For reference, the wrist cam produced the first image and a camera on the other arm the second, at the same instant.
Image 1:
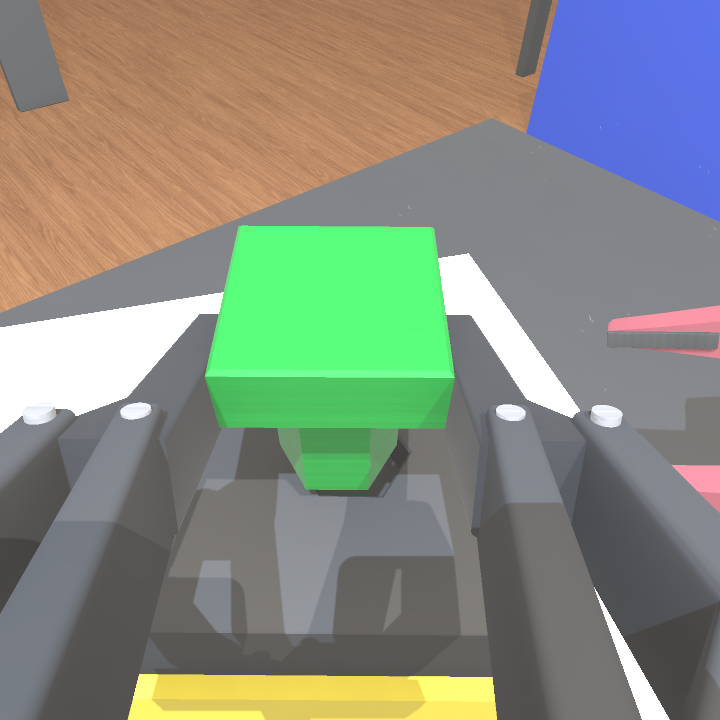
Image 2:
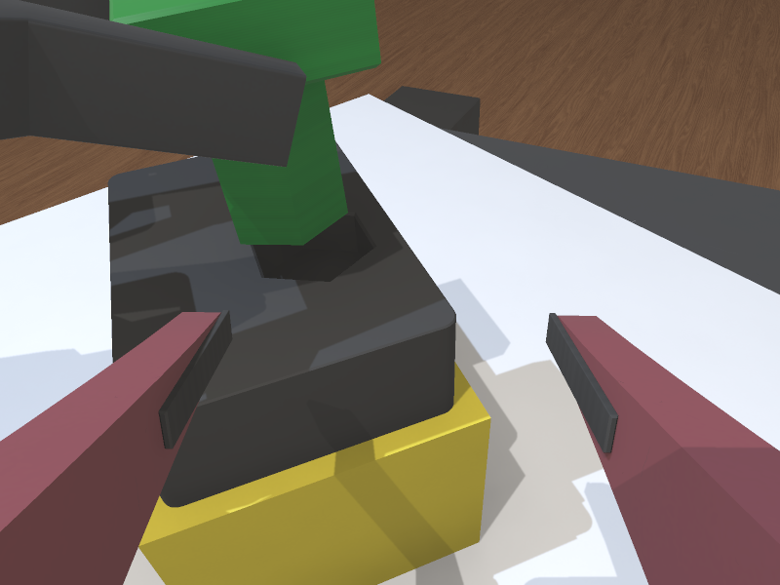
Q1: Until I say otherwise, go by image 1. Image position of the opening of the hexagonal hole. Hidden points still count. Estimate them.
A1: (351, 450)

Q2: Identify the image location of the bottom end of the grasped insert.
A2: (338, 444)

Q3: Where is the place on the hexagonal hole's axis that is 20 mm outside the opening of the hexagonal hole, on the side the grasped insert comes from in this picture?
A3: (353, 409)

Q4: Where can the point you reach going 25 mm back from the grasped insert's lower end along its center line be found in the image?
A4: (336, 391)

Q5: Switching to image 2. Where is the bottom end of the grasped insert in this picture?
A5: (288, 212)

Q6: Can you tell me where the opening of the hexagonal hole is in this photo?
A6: (311, 242)

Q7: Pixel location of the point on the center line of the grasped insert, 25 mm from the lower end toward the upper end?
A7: (266, 128)

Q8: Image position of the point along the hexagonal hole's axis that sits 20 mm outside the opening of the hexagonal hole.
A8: (300, 181)

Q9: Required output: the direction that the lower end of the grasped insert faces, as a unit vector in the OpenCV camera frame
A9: [0.10, 0.75, 0.65]

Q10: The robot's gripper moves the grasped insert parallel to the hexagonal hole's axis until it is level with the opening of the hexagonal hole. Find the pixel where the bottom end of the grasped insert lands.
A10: (293, 239)

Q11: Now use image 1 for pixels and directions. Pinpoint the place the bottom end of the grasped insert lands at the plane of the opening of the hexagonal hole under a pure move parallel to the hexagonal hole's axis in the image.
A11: (338, 462)

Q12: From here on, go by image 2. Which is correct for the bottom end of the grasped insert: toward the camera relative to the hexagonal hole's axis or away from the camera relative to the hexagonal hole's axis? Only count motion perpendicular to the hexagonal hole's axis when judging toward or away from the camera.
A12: Away

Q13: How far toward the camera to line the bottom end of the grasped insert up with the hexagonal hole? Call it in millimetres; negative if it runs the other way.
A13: 3.4

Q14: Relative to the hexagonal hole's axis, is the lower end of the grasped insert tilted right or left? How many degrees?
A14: 3° right

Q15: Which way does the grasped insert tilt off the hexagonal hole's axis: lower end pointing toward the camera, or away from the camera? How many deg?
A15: 1° toward

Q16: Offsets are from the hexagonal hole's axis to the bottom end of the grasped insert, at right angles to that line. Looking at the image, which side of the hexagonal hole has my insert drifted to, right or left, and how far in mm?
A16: Left, 4.9 mm

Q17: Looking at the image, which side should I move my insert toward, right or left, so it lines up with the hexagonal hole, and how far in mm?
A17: Right, 4.9 mm
